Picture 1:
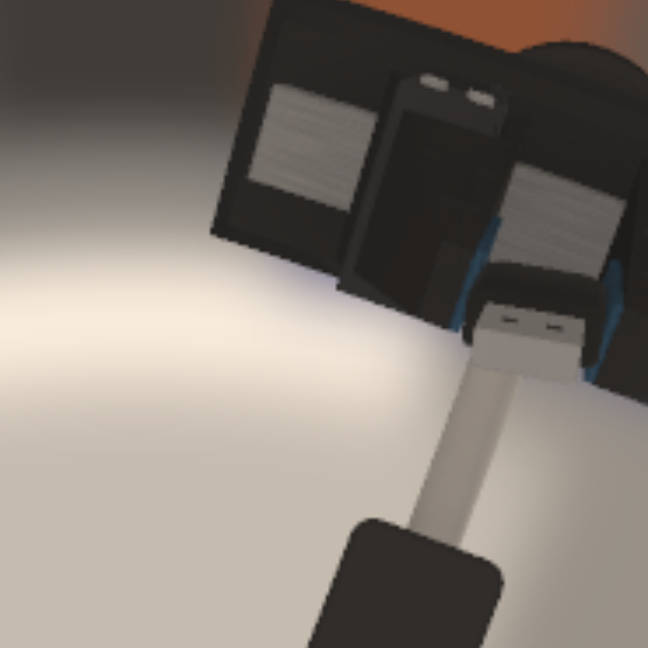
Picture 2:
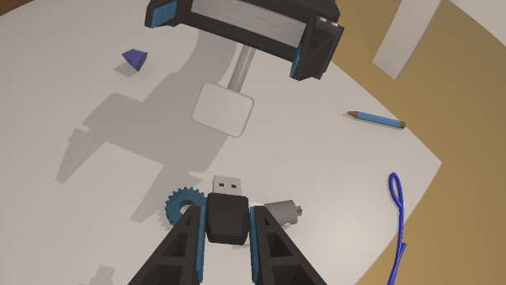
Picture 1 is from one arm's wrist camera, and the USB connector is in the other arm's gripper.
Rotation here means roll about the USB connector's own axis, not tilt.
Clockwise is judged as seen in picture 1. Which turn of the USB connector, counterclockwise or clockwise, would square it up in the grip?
clockwise

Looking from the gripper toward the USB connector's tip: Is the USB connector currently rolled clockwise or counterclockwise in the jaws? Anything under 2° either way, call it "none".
clockwise

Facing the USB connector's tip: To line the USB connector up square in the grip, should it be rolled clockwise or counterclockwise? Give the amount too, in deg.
clockwise, 11°

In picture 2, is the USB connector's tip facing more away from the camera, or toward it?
away
